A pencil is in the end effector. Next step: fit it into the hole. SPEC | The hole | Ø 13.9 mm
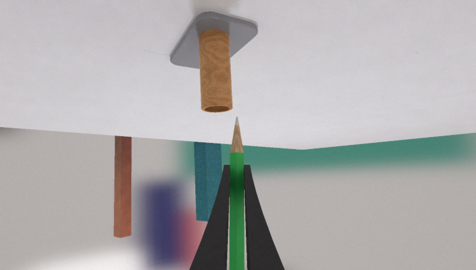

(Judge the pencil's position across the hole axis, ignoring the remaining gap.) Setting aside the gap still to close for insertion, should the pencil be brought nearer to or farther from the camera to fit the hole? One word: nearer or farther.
nearer
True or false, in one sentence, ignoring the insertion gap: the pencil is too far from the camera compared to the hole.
True, it is too far from the camera.
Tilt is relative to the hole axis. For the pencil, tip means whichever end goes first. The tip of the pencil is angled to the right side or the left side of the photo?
It is angled to the right side.
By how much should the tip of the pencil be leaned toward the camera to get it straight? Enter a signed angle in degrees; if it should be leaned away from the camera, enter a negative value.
4°
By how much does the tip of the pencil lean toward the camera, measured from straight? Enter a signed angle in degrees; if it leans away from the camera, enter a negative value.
-4°
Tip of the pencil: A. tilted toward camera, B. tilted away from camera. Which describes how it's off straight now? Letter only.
B
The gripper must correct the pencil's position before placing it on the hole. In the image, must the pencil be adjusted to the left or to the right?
To the left
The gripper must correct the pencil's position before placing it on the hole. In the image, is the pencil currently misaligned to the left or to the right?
To the right
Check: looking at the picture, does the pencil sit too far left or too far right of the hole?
Too far right
